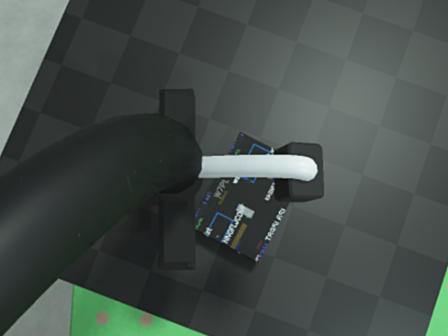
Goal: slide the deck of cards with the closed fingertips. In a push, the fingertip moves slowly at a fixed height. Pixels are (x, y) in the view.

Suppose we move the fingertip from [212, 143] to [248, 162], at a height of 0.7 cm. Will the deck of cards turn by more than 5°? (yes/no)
yes

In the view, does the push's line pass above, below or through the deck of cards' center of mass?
Above it

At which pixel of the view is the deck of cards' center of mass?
[248, 197]

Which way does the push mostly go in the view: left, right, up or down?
right
